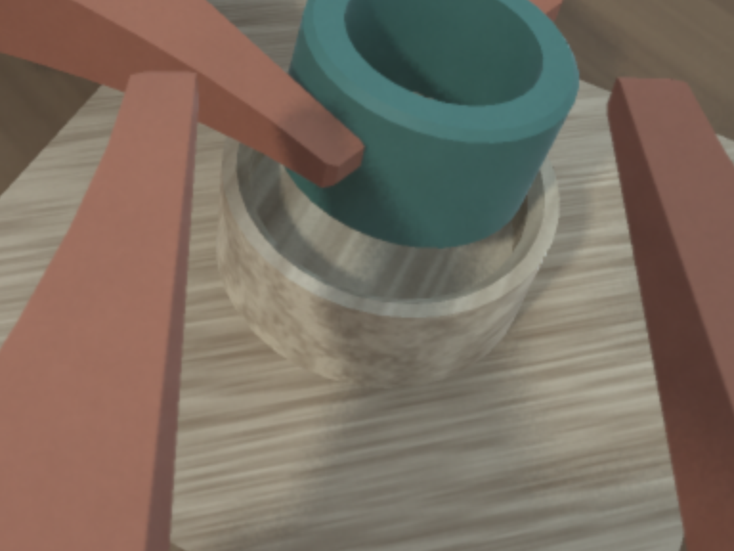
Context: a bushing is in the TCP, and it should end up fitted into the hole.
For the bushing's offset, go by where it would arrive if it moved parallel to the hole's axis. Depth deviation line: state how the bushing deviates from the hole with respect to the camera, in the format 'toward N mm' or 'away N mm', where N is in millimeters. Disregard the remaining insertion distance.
away 2 mm
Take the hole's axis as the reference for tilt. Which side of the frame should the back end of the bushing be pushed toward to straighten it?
Left
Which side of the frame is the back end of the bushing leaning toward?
Right
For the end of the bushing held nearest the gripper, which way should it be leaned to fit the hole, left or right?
left
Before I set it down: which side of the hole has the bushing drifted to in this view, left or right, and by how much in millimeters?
Right, 1 millimeter
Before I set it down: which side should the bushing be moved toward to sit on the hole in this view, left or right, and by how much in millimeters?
Left, 1 millimeter
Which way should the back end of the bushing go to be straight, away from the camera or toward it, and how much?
Toward the camera, 6 degrees.
